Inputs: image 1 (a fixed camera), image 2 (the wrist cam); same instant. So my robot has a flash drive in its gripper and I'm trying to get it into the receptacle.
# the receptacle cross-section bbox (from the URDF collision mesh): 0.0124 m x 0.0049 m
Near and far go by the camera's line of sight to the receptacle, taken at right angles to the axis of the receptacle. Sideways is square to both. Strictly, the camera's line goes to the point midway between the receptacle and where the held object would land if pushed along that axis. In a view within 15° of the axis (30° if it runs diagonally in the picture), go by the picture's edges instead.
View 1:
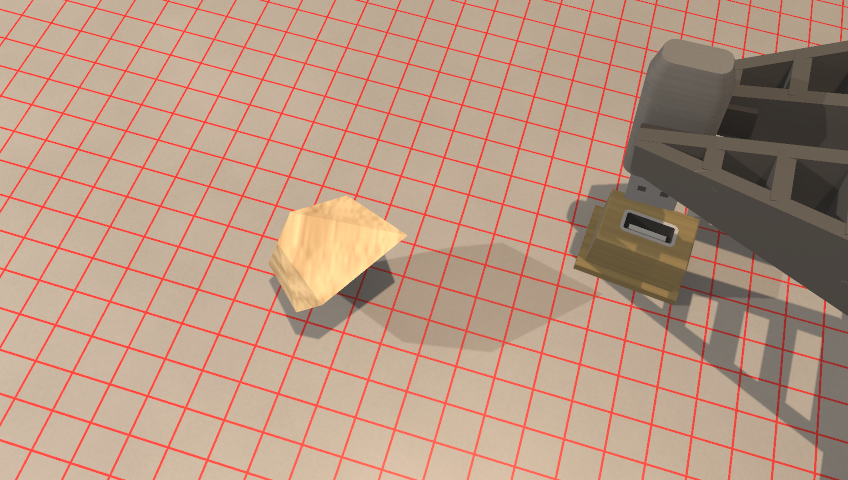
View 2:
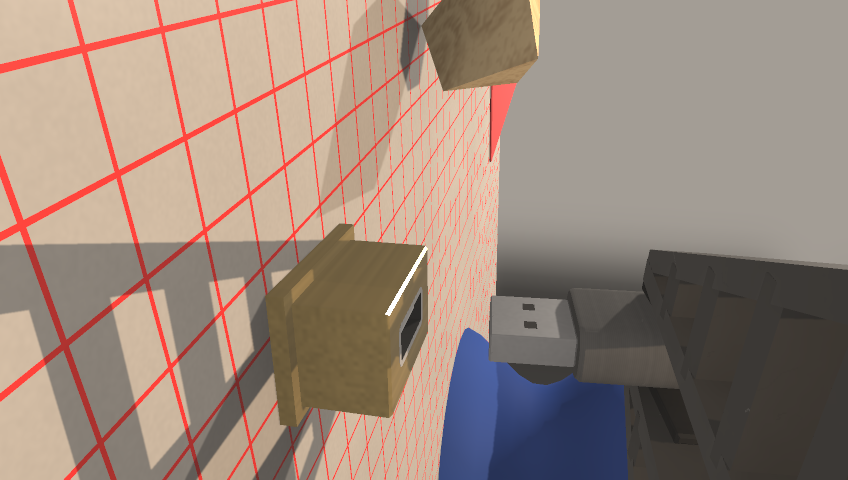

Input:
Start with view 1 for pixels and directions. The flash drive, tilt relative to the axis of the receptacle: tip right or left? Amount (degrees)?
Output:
Right, 6 degrees
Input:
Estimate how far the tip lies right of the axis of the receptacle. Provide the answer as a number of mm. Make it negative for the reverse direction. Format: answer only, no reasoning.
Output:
-3.4
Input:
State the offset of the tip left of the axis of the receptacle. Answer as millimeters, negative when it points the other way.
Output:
3.4
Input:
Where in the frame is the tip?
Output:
(650, 197)
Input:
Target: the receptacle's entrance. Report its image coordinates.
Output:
(649, 227)
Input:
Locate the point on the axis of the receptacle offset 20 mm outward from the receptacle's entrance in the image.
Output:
(674, 185)
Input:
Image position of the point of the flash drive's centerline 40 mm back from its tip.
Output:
(688, 83)
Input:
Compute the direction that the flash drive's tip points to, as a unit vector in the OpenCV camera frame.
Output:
[0.05, 0.52, 0.85]
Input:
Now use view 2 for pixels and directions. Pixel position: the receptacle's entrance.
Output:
(411, 324)
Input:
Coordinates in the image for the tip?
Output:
(489, 326)
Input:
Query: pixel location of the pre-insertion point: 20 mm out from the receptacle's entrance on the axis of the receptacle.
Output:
(550, 338)
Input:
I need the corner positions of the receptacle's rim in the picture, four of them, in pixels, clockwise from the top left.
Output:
(420, 291), (421, 319), (401, 361), (400, 331)
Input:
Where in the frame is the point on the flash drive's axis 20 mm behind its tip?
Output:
(627, 335)
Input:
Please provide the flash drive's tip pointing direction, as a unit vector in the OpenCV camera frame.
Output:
[-0.99, -0.05, 0.10]
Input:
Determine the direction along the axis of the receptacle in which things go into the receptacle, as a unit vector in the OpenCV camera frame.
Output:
[-0.98, -0.07, 0.21]
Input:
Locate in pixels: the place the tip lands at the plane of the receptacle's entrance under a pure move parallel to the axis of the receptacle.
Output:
(416, 319)
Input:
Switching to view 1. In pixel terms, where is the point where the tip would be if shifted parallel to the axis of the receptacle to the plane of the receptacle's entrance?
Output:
(637, 220)
